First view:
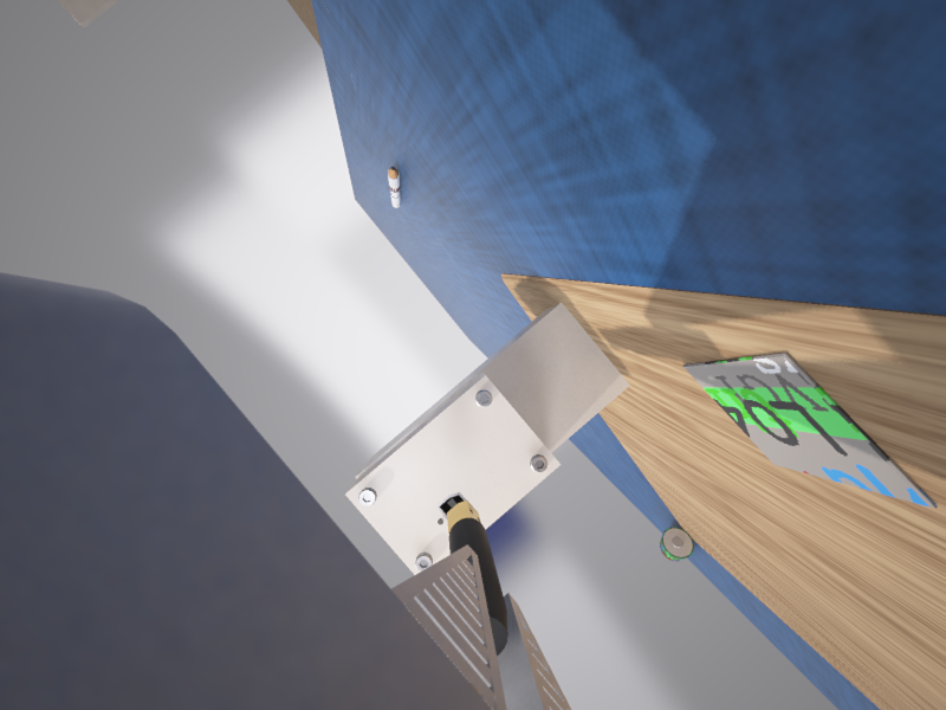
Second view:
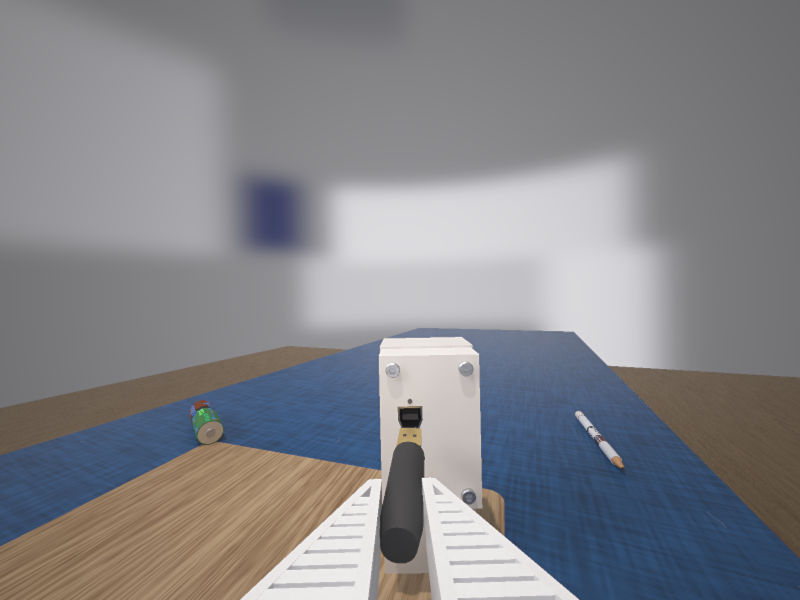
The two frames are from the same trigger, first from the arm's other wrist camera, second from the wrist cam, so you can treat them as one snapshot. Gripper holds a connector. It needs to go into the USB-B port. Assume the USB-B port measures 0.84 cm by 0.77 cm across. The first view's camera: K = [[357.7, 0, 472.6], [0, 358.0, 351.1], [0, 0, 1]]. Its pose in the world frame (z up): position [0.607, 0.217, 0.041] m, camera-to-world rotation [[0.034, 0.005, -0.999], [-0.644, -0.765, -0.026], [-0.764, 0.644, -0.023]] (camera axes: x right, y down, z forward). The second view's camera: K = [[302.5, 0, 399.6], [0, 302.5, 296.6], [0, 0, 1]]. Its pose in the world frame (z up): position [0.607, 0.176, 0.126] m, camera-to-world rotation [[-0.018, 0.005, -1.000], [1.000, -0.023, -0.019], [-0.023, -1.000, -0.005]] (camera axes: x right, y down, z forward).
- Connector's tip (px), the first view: [464, 513]
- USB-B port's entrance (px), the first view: [455, 508]
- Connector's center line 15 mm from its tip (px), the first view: [468, 541]
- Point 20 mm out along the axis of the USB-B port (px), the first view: [454, 540]
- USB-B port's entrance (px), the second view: [410, 417]
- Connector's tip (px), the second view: [410, 437]
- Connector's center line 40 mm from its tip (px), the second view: [401, 521]
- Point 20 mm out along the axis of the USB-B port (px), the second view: [411, 441]
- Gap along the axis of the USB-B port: 9 mm
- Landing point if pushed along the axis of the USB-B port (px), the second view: [410, 426]
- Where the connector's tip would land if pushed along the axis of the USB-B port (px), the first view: [463, 501]
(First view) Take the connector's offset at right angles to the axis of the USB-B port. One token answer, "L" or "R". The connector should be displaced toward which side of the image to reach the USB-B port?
L
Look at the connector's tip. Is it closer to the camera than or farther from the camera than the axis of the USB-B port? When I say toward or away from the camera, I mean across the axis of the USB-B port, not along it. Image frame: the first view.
Closer
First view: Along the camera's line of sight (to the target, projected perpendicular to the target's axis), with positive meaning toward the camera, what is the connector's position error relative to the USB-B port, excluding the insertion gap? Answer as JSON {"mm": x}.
{"mm": 2}
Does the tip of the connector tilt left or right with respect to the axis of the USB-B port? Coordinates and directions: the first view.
Left
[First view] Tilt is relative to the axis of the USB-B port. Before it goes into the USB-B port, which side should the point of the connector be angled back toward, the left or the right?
It should be angled back toward the right.
